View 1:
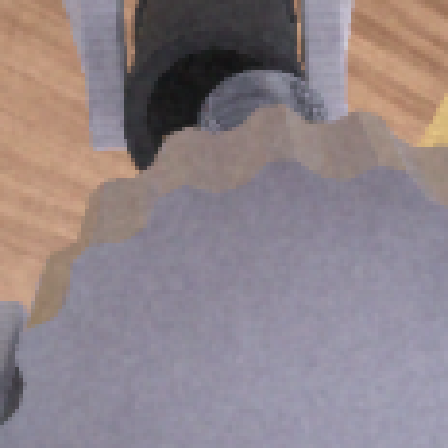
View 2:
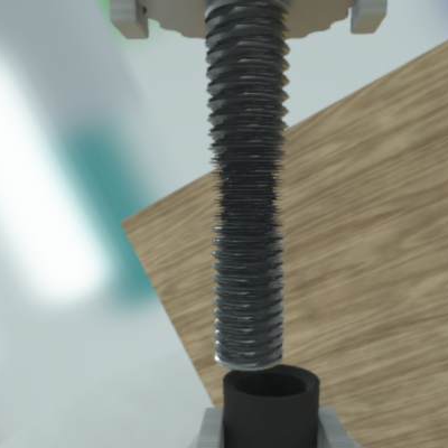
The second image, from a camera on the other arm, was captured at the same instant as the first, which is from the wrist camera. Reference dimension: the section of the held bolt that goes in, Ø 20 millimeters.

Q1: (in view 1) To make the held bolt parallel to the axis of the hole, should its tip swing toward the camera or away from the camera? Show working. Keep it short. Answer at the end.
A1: Tip at (262, 134)
50 mm back along its center line: (279, 247)
If it were straight, that would be at (278, 262)
The difference has a component of 14.9 px toward the camera
At about 8.56 px/mm, that's 14.9 / 8.56 = 1.7 mm
Its tail end leans asin(1.7 / 50) = 2° that way, so its tip points away from the camera
Final answer: toward

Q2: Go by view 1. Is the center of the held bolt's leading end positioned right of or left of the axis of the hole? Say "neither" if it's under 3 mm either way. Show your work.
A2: Tip at (262, 134), hole at (217, 121)
Gap along the axis ≈ 5.8 mm
Pushed straight in, it lands at (261, 123)
Its miss has a component of 43.7 px right
Scale that way ≈ 6.88 px/mm
Offset = 43.7 / 6.88 = 6.4 mm
Final answer: right
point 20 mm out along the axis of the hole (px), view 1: (218, 162)
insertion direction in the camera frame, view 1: [-0.02, -0.25, 0.97]
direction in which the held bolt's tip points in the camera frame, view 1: [-0.03, -0.21, 0.98]
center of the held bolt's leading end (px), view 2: (248, 359)
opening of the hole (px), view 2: (271, 379)
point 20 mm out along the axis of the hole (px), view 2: (272, 310)
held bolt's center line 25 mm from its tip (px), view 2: (248, 271)
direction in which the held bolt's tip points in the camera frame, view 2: [0.01, 0.95, 0.31]
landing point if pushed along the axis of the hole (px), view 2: (248, 378)

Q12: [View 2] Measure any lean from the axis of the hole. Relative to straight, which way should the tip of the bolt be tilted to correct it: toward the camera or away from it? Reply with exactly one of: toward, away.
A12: toward
